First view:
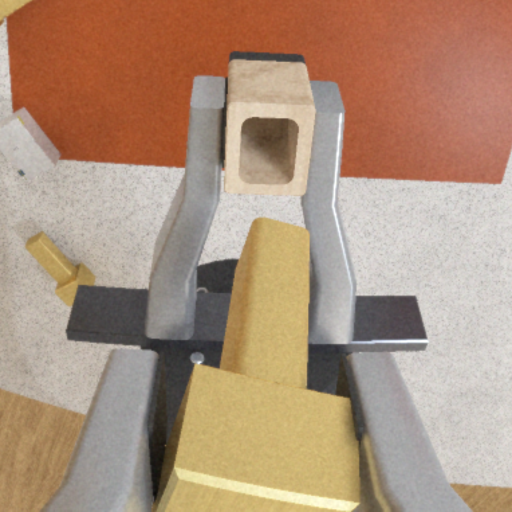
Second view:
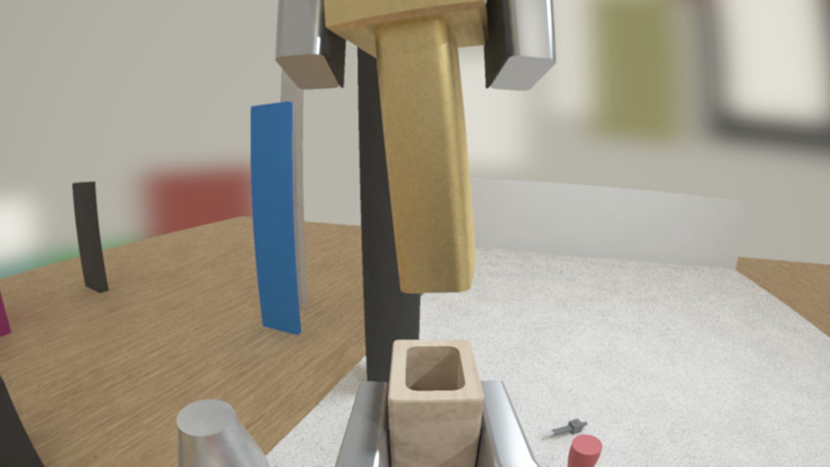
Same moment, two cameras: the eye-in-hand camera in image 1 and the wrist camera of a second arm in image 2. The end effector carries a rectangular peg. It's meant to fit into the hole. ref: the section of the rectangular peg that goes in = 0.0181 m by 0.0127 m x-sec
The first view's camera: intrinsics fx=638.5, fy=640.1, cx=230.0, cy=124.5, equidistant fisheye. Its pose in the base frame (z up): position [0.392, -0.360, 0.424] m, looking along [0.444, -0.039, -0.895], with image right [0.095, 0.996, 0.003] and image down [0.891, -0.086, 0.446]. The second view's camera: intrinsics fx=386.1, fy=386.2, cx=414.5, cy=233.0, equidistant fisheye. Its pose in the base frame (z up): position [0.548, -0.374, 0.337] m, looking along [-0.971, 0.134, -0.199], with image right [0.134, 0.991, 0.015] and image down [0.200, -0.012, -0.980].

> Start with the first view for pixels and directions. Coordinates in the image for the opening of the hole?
[268, 152]

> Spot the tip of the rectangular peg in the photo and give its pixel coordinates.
[271, 254]

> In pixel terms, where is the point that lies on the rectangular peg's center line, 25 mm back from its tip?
[263, 337]

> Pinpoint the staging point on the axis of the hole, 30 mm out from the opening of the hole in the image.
[273, 230]

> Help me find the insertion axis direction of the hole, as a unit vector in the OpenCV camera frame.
[0.01, -0.50, 0.86]

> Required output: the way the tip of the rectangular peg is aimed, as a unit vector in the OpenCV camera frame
[0.11, -0.46, 0.88]

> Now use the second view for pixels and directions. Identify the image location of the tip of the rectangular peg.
[441, 275]

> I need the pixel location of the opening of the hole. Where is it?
[434, 366]

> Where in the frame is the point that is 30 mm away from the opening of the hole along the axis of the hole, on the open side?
[436, 249]

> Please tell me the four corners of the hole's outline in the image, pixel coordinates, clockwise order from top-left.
[406, 346], [458, 345], [467, 390], [404, 391]

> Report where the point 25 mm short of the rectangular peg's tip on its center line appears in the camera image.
[429, 144]

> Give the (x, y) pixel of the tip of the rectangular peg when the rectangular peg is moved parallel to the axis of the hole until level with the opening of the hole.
[437, 388]

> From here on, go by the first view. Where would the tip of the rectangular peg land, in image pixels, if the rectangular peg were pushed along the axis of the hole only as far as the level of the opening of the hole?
[267, 181]

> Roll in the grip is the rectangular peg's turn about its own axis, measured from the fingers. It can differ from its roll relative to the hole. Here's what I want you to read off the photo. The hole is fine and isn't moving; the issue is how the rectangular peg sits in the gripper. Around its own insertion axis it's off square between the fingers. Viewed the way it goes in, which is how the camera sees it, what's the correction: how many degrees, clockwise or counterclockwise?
13.2 degrees counterclockwise

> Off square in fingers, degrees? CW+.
+13.2°

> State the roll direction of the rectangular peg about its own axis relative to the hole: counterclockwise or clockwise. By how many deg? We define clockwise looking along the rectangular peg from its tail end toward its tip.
12.0° clockwise

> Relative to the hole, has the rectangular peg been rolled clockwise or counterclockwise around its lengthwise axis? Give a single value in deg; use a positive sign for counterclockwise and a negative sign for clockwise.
-12.0

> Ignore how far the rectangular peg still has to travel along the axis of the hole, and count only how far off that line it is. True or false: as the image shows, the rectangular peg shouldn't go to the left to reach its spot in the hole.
True

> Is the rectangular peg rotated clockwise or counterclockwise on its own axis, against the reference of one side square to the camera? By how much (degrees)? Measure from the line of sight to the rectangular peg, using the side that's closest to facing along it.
12.5° clockwise

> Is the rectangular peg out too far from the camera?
Yes

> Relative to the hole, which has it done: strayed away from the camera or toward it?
away

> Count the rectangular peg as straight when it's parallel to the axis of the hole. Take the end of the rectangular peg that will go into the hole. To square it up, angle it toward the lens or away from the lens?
Toward the lens

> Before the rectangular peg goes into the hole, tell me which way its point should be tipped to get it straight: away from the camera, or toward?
Toward

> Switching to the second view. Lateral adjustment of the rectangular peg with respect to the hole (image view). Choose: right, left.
Left

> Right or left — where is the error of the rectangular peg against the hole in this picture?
Right
